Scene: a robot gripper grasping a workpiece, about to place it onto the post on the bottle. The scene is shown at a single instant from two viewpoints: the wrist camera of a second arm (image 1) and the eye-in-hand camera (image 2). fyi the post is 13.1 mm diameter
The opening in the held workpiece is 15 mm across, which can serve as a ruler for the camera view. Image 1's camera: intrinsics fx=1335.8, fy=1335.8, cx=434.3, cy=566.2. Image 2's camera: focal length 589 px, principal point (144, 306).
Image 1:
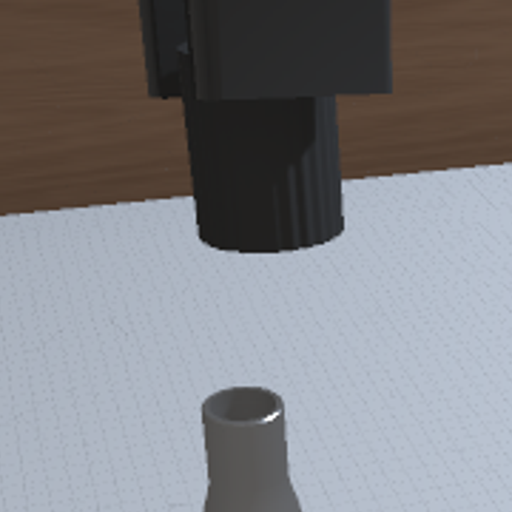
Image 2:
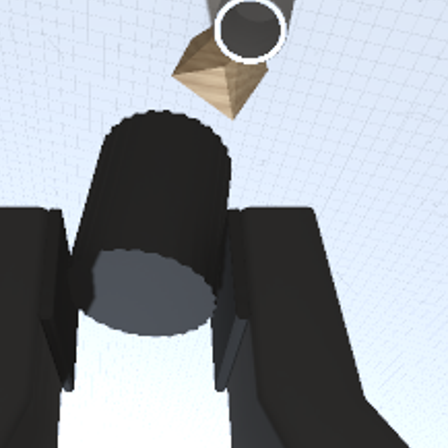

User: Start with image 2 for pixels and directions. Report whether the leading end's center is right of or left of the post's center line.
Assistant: left
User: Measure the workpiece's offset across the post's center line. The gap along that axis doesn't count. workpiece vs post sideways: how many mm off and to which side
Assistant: 7.0 mm, left
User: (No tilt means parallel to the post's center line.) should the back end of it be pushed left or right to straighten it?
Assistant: left
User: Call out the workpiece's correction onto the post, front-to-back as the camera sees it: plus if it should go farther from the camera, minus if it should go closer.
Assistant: -5.7 mm
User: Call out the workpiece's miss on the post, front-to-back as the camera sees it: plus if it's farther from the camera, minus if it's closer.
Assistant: +5.7 mm
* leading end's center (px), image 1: (271, 231)
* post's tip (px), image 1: (242, 404)
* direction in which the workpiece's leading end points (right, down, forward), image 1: [0.03, 0.86, 0.50]
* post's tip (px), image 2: (249, 31)
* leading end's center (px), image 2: (165, 164)
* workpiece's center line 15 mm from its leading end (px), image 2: (150, 238)
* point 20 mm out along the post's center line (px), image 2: (230, 104)
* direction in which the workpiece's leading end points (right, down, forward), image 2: [0.16, -0.83, 0.53]
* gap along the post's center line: 30.7 mm
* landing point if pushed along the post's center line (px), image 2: (203, 48)
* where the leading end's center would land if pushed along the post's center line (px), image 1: (284, 421)
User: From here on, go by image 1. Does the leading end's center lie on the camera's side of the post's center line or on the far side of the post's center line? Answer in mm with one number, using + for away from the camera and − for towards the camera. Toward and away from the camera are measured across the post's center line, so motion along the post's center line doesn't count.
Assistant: -6.4
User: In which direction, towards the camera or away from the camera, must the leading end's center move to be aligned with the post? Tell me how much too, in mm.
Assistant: 6.4 mm away
